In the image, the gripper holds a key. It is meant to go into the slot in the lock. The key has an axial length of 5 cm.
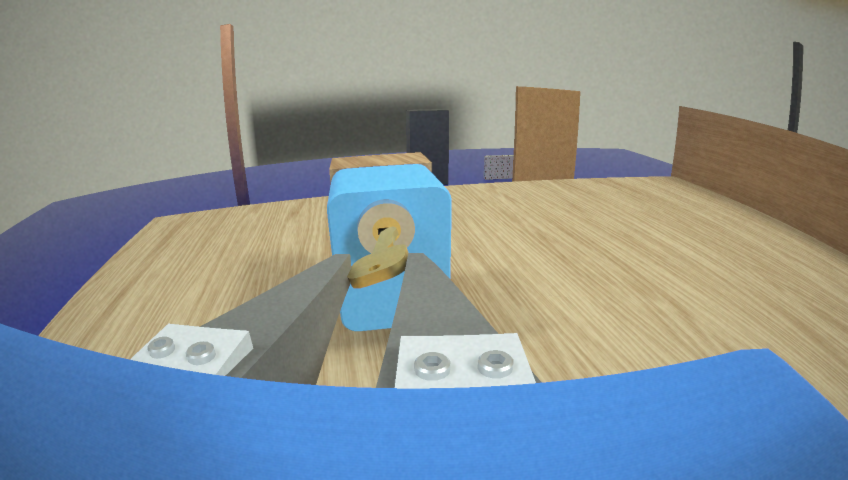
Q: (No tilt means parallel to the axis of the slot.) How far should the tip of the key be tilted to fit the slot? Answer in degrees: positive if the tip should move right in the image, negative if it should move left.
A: -10°
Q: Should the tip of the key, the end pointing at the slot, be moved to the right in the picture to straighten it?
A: No
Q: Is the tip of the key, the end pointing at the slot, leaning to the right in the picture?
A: Yes
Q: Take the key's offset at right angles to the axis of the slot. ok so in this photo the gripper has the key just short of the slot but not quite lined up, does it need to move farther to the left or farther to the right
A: farther to the left
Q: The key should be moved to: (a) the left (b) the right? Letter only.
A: a
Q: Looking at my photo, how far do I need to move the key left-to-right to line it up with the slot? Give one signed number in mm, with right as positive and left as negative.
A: -2 mm
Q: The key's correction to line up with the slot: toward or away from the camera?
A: Away
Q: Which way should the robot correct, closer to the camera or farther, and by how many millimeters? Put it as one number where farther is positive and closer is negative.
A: +7 mm
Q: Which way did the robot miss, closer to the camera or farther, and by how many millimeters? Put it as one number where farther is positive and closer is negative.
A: -7 mm
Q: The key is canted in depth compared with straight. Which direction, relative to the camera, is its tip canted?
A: Away from the camera
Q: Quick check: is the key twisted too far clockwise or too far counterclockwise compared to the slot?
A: counterclockwise
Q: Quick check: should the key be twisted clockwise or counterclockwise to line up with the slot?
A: clockwise
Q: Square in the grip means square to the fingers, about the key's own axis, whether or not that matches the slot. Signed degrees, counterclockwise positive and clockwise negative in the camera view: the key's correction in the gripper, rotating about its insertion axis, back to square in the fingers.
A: -19°
